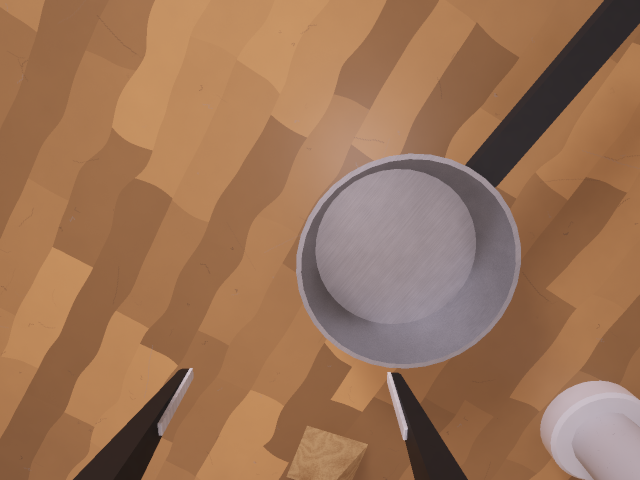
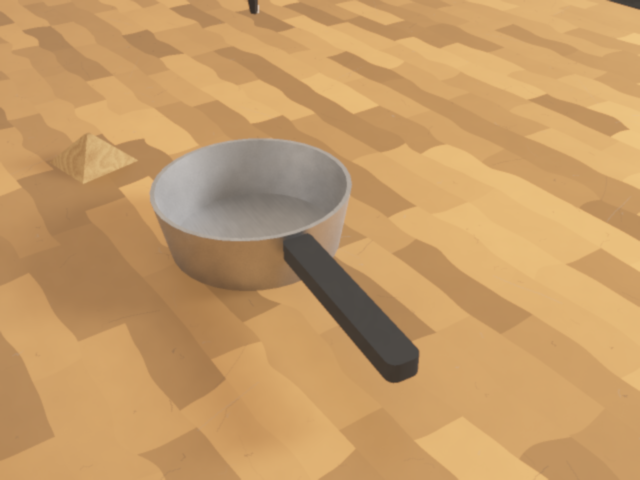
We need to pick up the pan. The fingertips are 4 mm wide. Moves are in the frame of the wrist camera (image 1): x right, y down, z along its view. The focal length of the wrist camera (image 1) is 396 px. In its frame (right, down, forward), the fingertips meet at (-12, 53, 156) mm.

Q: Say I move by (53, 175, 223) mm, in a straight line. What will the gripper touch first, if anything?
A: The wooden pyramid
